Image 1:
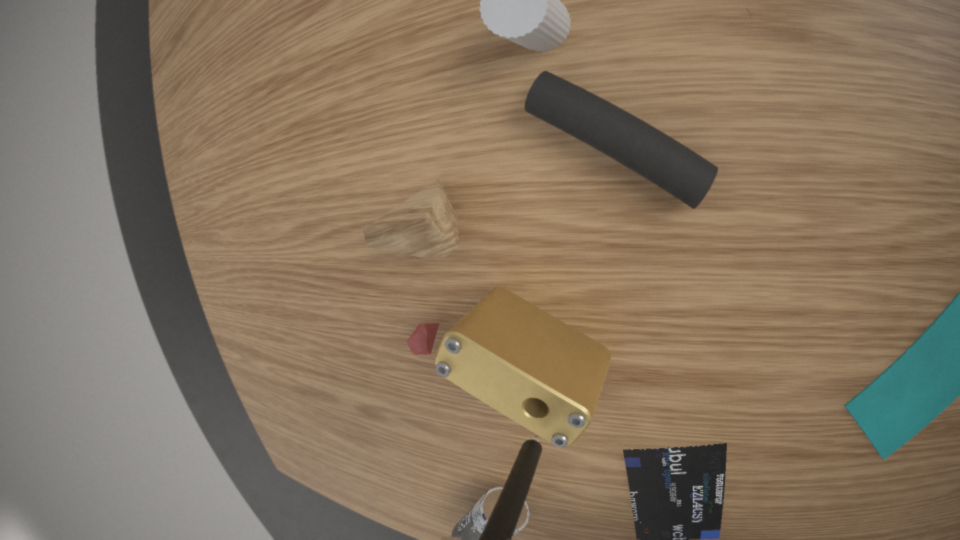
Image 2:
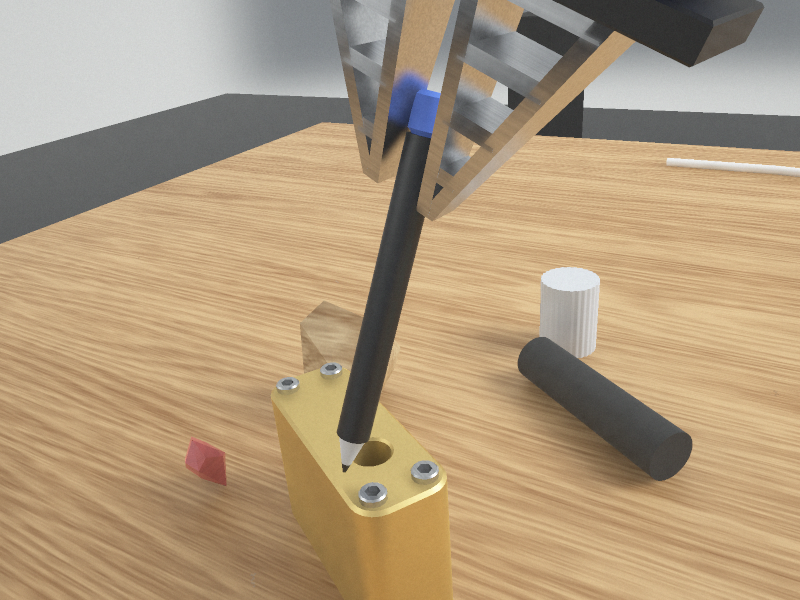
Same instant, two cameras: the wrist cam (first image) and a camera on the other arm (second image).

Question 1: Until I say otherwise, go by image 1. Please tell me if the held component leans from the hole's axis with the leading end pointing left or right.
Left
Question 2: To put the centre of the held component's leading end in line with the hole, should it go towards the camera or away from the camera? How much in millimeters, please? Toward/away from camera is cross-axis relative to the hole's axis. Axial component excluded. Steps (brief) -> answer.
Image 1: leading end at (536, 436), hole at (535, 409)
Image 2: leading end at (344, 471), hole at (371, 451)
Let g be the gap along the axis, d the offset away from image 1's camera, and s the offset to the right in image 1
s ≈ 5.1 mm
In image 1 it looks 9.4 mm out along the axis: 0.7 g + 0.72 d - 0.02 s = 9.4
In image 2 it looks -3.8 mm out along the axis: 0.78 g - 0.31 d - 0.54 s = -3.8
Solving: g = 2.8 mm, d = 10.5 mm
Answer: 10.5 mm towards
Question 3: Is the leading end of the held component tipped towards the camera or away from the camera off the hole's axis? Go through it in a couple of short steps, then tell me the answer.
If it were straight, the held component would be seen about 48° from end-on
It's seen about 28° from end-on
Its rear end leans 48 - 28 = 20° towards the camera, so its leading end points away from the camera
Answer: Away
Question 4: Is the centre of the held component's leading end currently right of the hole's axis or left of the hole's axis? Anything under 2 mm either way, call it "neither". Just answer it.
Right
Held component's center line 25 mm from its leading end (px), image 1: (523, 470)
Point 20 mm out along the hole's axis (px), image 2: (363, 382)
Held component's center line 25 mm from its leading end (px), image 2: (367, 373)
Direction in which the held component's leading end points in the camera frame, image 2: [-0.23, 0.93, 0.29]
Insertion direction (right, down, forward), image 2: [0.07, 0.89, 0.45]
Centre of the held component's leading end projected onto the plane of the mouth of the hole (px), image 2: (345, 481)
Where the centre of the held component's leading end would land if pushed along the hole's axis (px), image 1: (538, 431)
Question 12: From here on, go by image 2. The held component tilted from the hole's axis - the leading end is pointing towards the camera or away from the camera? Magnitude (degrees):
7° towards
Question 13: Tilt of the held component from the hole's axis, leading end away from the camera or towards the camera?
Towards
